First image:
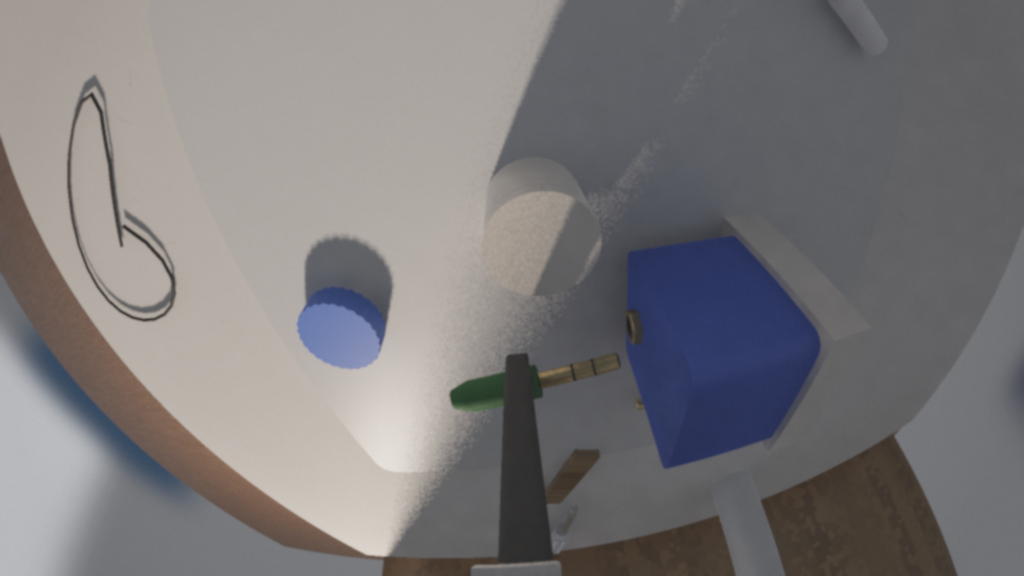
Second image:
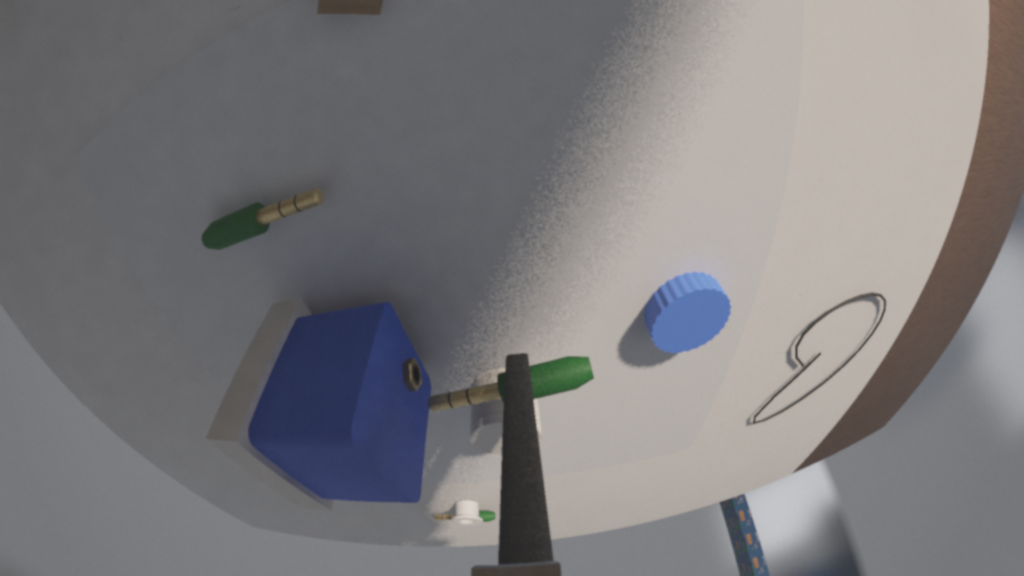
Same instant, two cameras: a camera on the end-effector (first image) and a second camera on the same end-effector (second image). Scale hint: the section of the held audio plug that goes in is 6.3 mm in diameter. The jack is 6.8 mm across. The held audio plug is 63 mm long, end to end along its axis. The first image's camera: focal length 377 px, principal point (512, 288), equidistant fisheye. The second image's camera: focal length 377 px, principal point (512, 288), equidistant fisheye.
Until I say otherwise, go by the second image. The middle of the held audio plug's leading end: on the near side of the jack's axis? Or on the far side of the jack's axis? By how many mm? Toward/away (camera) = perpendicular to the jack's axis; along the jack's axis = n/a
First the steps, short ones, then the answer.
The second image: tip at (430, 404), jack at (416, 374)
The first image: tip at (619, 360), jack at (629, 327)
Let g be the gap along the axis, d the offset away from the second image's camera, and s the offset downward in the second image
s ≈ 12.8 mm
In the second image it looks 3.9 mm out along the axis: 0.94 g + 0.35 d - 0.01 s = 3.9
In the first image it looks 10.8 mm across the axis (down is positive): -0.99 d + 0.13 s = 10.8
Solving: g = 7.7 mm, d = -9.2 mm
So: Near side, 9.2 mm

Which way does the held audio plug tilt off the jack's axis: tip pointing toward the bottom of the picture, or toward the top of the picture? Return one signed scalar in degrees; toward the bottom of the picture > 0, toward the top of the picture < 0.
5

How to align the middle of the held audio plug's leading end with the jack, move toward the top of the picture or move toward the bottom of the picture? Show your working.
Tip at (430, 404), jack at (416, 374)
Gap along the axis ≈ 7.8 mm
Pushed straight in, it lands at (412, 405)
Its miss has a component of 31.1 px toward the bottom of the picture
Scale that way ≈ 2.43 px/mm
Offset = 31.1 / 2.43 = 12.8 mm
So: Up

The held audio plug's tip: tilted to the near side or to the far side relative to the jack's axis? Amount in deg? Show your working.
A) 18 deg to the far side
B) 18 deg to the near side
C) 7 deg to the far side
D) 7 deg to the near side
If it were straight, the held audio plug would be seen about 71° from end-on
It's seen about 64° from end-on
Its rear end leans 71 - 64 = 7° to the near side, so its tip points to the far side
So: C
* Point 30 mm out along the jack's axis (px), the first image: (553, 340)
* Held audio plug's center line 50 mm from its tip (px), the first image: (486, 392)
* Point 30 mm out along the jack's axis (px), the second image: (485, 365)
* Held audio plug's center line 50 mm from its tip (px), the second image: (555, 376)
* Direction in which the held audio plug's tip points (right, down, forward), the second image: [-0.95, 0.27, 0.16]
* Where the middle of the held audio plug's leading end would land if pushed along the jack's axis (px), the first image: (640, 356)
